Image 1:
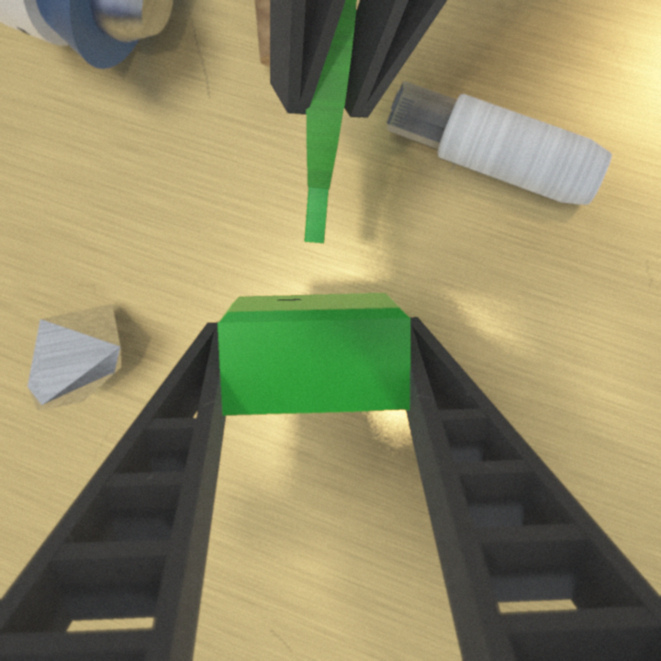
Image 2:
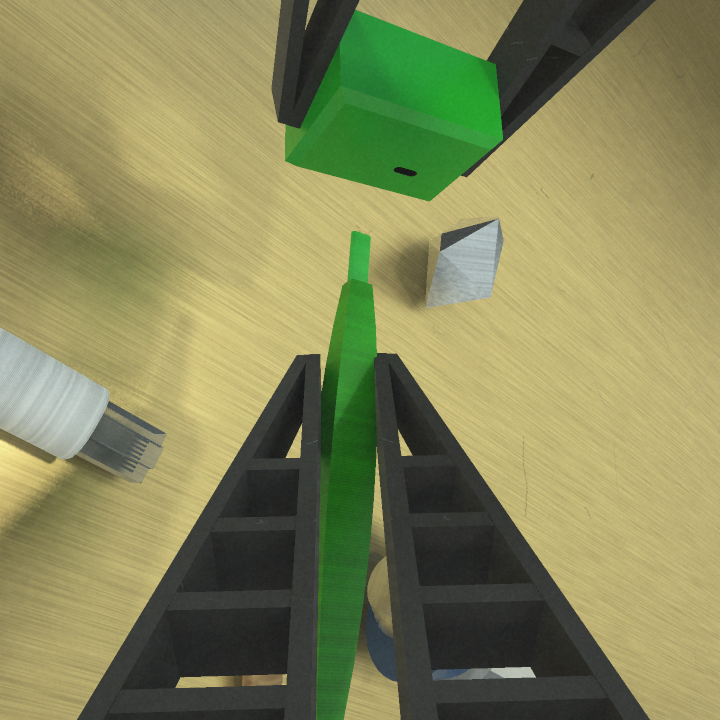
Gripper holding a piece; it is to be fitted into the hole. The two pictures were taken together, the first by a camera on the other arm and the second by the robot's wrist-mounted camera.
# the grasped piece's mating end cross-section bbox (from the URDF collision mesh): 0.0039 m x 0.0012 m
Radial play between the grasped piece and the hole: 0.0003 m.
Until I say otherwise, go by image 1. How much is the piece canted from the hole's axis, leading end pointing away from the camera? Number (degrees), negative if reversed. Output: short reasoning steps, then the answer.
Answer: Leading end at x=314, y=242
30 mm back along its center line: x=327, y=73
If it were straight, that would be at x=310, y=73
The difference has a component of 0.2 px closer to the camera
At about 1.15 px/mm, that's 0.2 / 1.15 = 0.2 mm
Its back end leans asin(0.2 / 30) = 0° that way
Answer: 0
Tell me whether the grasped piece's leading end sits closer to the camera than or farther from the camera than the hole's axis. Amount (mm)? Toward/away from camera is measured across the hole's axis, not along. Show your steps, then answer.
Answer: Image 1: leading end at x=314, y=242, hole at x=289, y=299
Image 2: leading end at x=361, y=234, hole at x=405, y=171
Let g be the gap along the axis, d the offset away from image 1's camera, and s the offset to the right in image 1
s ≈ 4.8 mm
In image 1 it looks 10.5 mm out along the axis: 0.99 g + 0.14 d = 10.5
In image 2 it looks -8.4 mm across the axis (right is positive): -0.54 d - 0.84 s = -8.4
Solving: g = 9.5 mm, d = 8.1 mm
Answer: Farther, 8.1 mm
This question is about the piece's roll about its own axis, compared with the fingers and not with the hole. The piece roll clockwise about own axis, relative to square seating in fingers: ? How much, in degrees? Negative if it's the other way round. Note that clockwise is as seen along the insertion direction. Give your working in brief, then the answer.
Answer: Across its leading end, its midline runs from x=303, y=241 to x=324, y=243
Square in the fingers, that would run from x=305, y=242 to x=323, y=243
So it's rolled about 28° clockwise
Answer: 28
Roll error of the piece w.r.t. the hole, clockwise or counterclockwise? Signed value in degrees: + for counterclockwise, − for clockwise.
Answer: -1
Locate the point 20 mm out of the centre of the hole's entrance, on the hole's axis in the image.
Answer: x=285, y=184
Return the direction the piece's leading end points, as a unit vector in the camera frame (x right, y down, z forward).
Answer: [-0.09, 0.98, 0.18]
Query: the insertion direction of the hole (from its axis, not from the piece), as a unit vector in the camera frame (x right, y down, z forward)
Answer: [0.02, 0.98, 0.18]
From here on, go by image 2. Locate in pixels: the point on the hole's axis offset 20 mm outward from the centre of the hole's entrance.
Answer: x=410, y=276
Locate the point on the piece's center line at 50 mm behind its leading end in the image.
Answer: x=339, y=519
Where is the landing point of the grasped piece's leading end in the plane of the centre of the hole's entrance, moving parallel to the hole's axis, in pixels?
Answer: x=359, y=187
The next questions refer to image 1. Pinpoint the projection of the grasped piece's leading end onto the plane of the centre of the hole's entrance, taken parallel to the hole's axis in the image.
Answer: x=315, y=293
